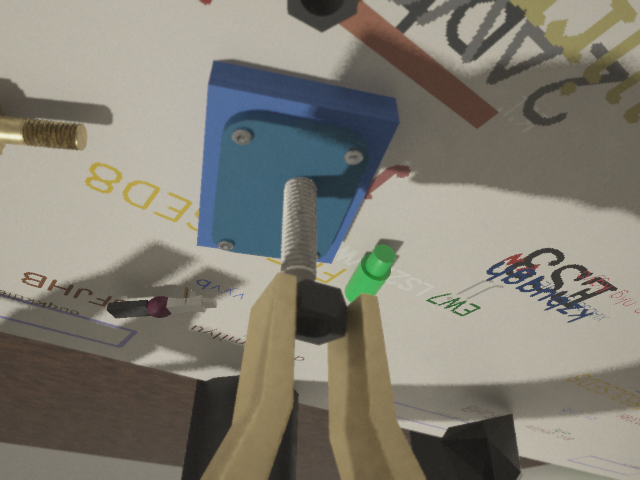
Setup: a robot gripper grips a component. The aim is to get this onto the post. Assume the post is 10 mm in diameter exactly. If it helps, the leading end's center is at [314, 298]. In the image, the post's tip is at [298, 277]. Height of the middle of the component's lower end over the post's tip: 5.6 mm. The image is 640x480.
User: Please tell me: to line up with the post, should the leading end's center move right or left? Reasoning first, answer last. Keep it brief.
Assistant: Leading end at [314, 298], post at [298, 277]
Gap along the axis ≈ 5.6 mm
Pushed straight on, it lands at [314, 280]
Its miss has a component of 16.2 px right
Scale that way ≈ 3.75 px/mm
Offset = 16.2 / 3.75 = 4.3 mm
=> Left
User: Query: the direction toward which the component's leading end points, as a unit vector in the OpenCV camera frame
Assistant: [0.14, -0.76, 0.64]
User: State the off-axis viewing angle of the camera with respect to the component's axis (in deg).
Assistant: 58 degrees
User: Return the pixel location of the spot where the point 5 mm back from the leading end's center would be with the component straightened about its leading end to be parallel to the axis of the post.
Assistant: [314, 316]
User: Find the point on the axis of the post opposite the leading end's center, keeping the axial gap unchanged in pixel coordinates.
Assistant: [298, 296]
